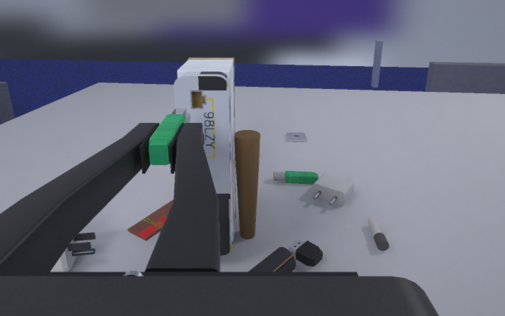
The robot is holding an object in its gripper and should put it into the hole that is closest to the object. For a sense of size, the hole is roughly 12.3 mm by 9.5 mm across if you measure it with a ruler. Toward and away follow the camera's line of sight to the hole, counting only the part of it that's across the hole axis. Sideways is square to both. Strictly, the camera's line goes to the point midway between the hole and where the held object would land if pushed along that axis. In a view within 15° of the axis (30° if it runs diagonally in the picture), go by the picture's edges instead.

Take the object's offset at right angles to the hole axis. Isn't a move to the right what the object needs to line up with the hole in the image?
Yes
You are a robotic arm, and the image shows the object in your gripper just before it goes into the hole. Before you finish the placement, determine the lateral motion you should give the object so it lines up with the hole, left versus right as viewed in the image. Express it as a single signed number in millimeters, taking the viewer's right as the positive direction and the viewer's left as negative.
+3 mm
